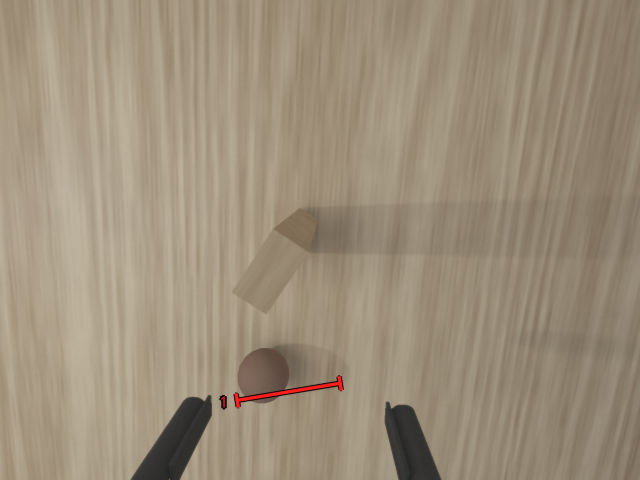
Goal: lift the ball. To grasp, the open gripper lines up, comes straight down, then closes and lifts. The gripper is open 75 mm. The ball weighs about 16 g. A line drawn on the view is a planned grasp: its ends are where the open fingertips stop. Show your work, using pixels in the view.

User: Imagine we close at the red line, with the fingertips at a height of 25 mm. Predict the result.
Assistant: Open fingertips: [237, 400] and [340, 383]
Way in: clear.
The fingers overlap it by 11 mm from their tips.
They meet a corner or a slope.
That's too steep for friction to hold.
Answer: It slips out as the fingers close.
